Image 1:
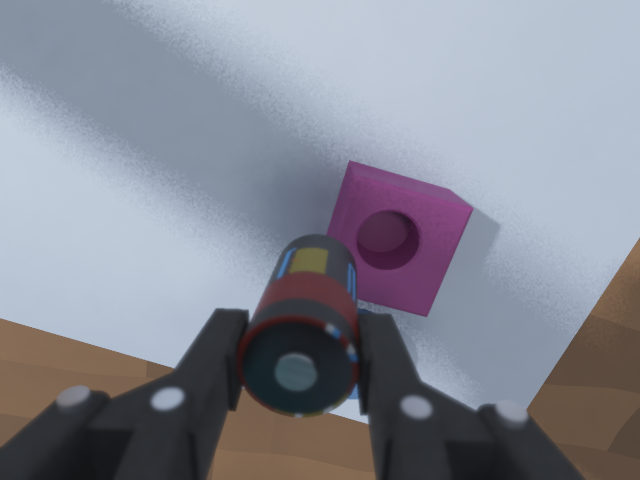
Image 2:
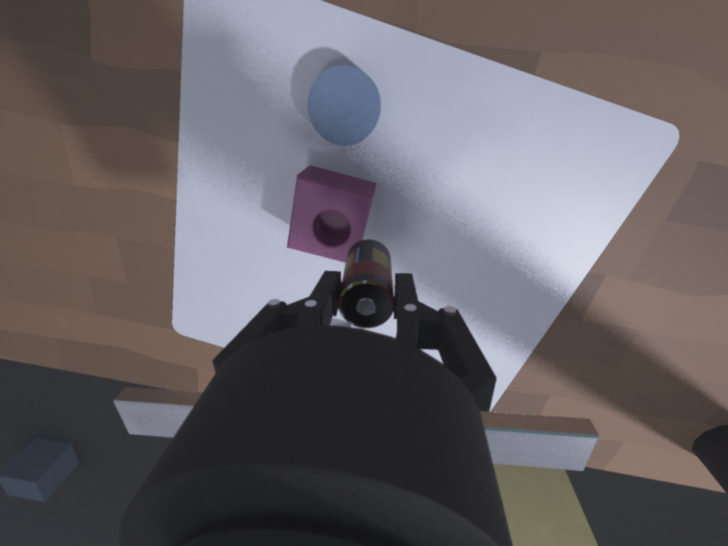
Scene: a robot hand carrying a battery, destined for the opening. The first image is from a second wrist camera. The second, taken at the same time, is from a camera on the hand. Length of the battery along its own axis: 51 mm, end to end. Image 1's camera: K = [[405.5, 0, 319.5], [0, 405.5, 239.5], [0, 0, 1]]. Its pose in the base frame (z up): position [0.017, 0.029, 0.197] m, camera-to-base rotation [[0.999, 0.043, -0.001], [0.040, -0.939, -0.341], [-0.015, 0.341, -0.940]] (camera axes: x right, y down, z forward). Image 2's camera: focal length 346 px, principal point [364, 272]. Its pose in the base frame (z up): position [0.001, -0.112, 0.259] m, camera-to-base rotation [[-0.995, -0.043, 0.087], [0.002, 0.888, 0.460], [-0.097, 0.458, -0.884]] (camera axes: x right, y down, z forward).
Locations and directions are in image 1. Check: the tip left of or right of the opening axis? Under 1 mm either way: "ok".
left
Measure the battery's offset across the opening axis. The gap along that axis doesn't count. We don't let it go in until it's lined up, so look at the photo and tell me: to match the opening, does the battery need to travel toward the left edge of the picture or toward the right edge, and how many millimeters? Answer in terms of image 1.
Toward the right edge, 27.7 mm
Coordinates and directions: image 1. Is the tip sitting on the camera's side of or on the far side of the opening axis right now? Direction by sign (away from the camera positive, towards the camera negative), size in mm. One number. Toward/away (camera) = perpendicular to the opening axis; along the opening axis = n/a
-10.3
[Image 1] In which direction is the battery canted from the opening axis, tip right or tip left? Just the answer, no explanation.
right
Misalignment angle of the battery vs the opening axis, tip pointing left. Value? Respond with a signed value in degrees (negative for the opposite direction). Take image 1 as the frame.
-4
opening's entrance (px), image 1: [388, 242]
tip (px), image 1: [316, 271]
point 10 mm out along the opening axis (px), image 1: [392, 251]
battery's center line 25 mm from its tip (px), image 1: [308, 310]
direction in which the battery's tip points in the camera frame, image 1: [0.08, -0.34, 0.94]
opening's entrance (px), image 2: [331, 229]
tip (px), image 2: [368, 259]
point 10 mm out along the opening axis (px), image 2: [328, 234]
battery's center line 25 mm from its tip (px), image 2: [367, 279]
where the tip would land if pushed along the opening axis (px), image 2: [373, 235]
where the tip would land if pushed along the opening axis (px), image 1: [319, 231]
